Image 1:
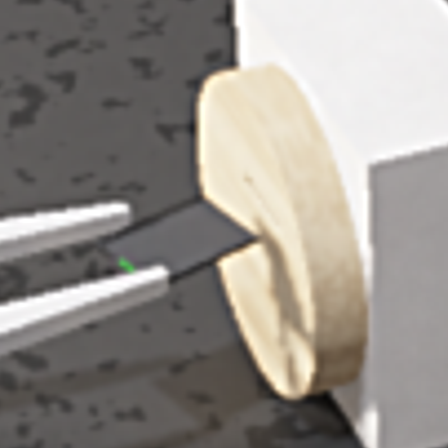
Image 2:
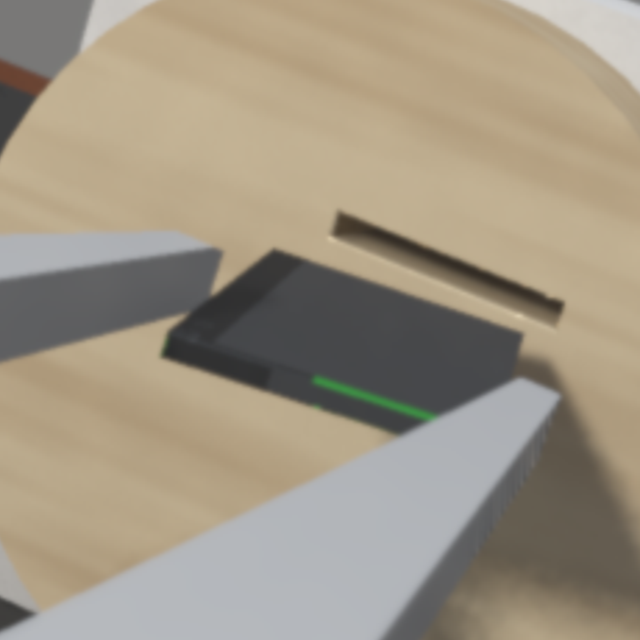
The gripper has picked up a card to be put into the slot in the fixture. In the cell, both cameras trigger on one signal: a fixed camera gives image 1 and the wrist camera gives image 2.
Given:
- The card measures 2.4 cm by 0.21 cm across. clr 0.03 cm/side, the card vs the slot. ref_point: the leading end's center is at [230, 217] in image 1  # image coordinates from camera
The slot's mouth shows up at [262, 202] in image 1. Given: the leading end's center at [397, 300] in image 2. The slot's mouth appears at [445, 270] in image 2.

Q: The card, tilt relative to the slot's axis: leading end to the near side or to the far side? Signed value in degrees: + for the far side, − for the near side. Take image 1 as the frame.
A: +13
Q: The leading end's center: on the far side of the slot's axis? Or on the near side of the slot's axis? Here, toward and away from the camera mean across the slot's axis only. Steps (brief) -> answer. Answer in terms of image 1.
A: Image 1: leading end at [230, 217], slot at [262, 202]
Image 2: leading end at [397, 300], slot at [445, 270]
Let g be the gap along the axis, d the offset away from image 1's camera, and s the offset downward in image 1
s ≈ 1.6 mm
In image 1 it looks 8.4 mm out along the axis: 0.97 g + 0.26 d = 8.4
In image 2 it looks 4.9 mm out along the axis: 0.4 g + 0.92 d = 4.9
Solving: g = 8.2 mm, d = 1.8 mm
=> far side
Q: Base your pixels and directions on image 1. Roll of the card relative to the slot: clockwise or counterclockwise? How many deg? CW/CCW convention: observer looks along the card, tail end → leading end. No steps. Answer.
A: clockwise, 1°
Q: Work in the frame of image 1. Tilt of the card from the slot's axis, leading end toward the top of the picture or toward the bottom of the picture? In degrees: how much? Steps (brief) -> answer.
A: Leading end at [230, 217]
30 mm back along its center line: [128, 263]
If it were straight, that would be at [113, 246]
The difference has a component of 19.7 px toward the bottom of the picture
At about 4.18 px/mm, that's 19.7 / 4.18 = 4.7 mm
Its tail end leans asin(4.7 / 30) = 9° that way, so its leading end points toward the top of the picture
=> up, 9°
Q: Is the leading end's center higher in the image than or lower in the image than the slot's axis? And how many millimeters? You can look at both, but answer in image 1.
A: lower, 1.6 mm
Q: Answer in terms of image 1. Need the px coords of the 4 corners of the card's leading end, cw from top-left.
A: [202, 192], [259, 235], [260, 242], [202, 199]
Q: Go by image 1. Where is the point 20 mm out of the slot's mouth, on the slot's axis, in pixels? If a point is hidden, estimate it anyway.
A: [185, 222]
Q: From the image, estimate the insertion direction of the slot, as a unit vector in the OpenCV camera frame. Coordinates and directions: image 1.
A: [0.94, -0.23, 0.27]
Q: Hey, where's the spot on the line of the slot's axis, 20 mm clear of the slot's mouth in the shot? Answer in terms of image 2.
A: [353, 295]
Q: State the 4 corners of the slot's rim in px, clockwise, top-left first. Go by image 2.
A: [337, 211], [564, 303], [555, 330], [329, 237]
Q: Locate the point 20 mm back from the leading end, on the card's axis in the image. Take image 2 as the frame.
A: [357, 355]
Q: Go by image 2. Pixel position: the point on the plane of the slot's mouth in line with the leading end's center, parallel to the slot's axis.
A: [432, 290]
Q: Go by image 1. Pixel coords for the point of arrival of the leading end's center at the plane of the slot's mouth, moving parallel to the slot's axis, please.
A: [262, 209]
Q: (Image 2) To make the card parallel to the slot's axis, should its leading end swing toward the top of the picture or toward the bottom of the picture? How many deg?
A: down, 9°
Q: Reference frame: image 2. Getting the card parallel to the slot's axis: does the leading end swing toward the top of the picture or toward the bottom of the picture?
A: down
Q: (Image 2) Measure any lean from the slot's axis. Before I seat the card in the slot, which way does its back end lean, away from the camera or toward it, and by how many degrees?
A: Toward the camera, by 13 degrees.
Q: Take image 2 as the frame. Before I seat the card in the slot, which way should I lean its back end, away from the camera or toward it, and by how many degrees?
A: Away from the camera, by 13 degrees.
